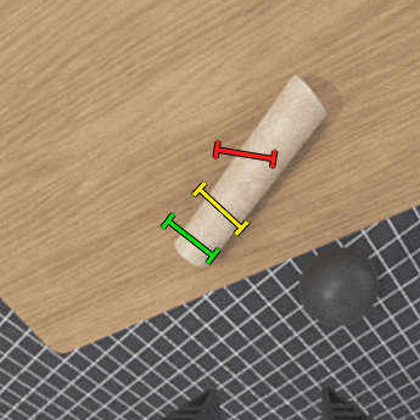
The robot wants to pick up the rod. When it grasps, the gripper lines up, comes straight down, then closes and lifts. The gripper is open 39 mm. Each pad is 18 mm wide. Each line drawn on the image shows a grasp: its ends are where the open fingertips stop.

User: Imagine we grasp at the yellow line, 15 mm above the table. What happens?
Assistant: It's held firmly, and lifts cleanly.
